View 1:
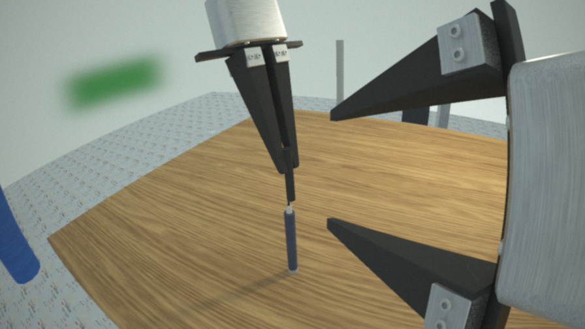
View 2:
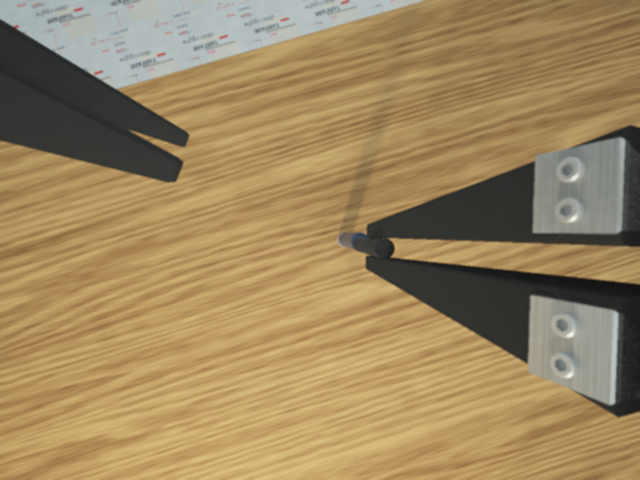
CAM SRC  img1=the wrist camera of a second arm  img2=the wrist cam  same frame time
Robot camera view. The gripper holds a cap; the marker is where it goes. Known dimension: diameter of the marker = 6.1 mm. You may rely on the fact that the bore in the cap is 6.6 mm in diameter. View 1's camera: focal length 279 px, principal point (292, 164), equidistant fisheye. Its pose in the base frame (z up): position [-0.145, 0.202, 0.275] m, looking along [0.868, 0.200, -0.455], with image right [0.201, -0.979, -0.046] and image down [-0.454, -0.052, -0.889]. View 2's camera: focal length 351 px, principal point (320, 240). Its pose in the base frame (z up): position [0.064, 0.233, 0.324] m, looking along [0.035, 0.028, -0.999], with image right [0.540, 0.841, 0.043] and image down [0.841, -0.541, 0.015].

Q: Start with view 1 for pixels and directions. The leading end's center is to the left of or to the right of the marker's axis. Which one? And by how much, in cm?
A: 0.30 cm right

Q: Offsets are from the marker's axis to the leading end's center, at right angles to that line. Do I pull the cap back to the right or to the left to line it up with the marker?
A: left

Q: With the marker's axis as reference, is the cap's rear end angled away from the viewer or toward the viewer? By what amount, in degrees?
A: 2° away
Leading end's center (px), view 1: (291, 199)
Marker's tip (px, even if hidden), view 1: (288, 200)
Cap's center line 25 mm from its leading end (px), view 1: (289, 178)
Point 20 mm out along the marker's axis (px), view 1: (287, 184)
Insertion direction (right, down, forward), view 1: [0.05, 0.89, 0.46]
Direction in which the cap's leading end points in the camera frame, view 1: [0.07, 0.90, 0.43]
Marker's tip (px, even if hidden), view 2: (364, 242)
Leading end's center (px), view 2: (360, 244)
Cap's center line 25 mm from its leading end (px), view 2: (368, 246)
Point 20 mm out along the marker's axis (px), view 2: (370, 242)
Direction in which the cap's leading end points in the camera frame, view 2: [-0.08, -0.02, 1.00]
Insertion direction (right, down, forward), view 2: [-0.04, -0.01, 1.00]
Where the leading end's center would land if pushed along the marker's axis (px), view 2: (359, 244)
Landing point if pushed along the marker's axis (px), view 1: (291, 200)
